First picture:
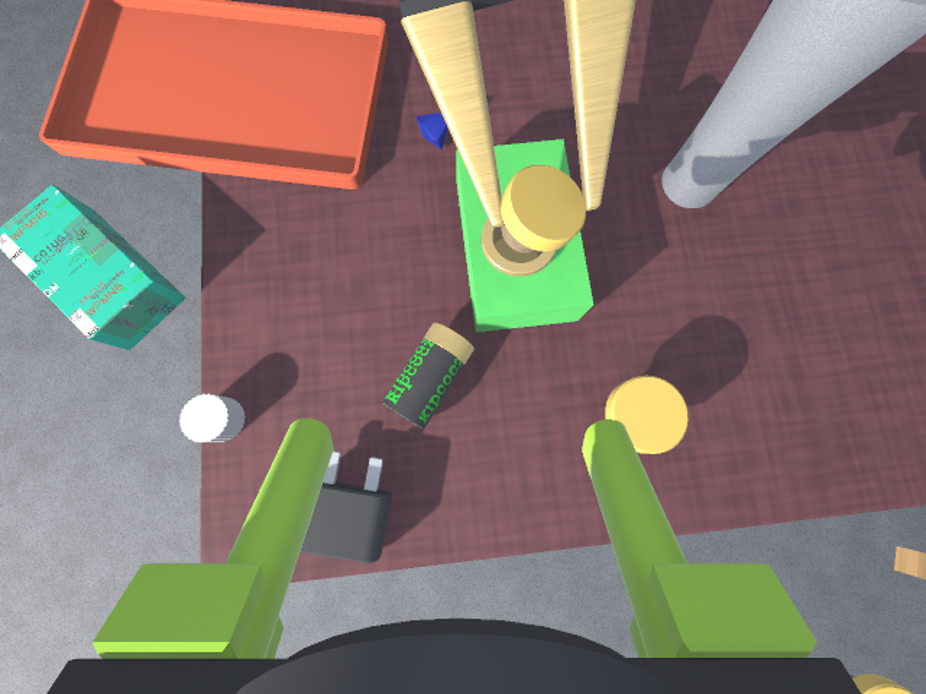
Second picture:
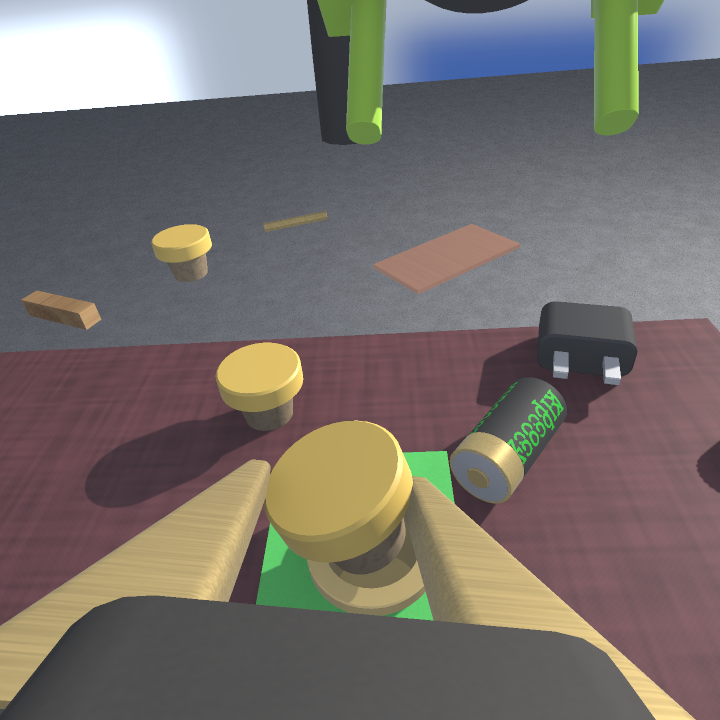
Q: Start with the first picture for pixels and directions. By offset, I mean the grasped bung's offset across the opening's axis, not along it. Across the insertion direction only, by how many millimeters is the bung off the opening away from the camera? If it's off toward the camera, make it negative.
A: +1 mm
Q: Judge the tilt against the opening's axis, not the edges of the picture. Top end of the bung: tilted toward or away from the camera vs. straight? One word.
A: away
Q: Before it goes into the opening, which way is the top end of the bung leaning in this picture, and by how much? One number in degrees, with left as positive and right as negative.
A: -14°
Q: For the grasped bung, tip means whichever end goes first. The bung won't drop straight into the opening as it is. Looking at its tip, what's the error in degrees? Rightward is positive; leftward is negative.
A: -14°
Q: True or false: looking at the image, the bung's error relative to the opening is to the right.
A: True
